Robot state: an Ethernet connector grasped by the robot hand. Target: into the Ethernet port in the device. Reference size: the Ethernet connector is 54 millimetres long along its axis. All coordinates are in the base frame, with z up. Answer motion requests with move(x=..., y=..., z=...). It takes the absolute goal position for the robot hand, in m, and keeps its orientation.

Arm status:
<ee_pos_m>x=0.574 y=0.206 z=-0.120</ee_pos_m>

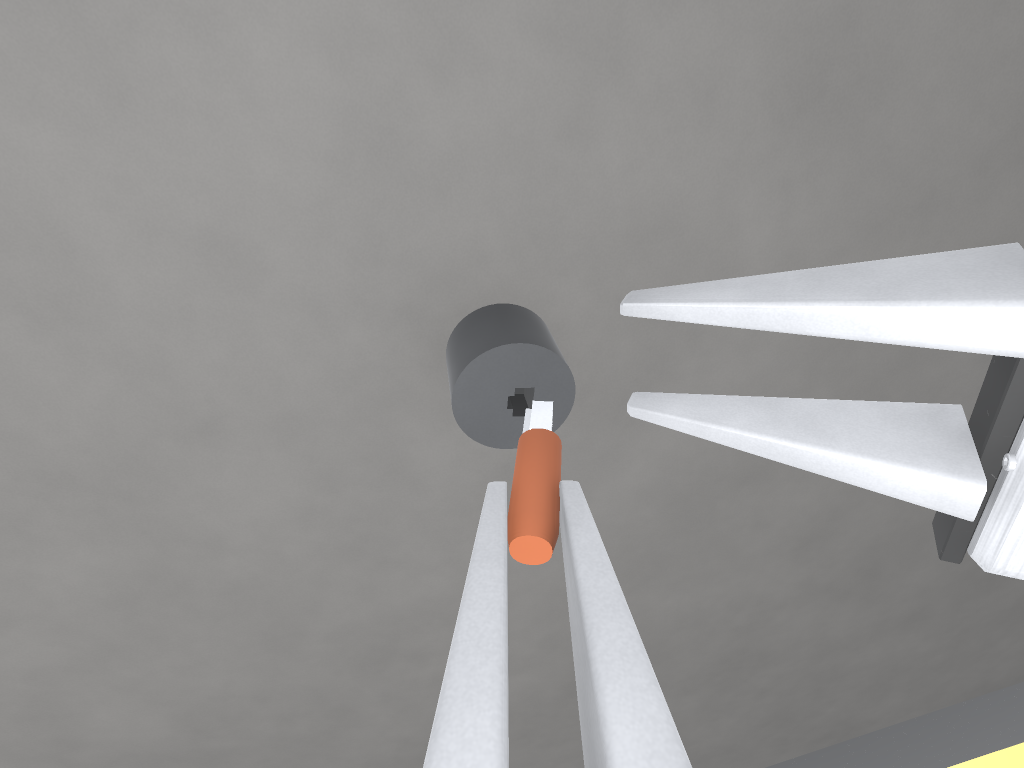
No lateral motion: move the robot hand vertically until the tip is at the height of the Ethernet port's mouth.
move(x=0.574, y=0.206, z=-0.134)
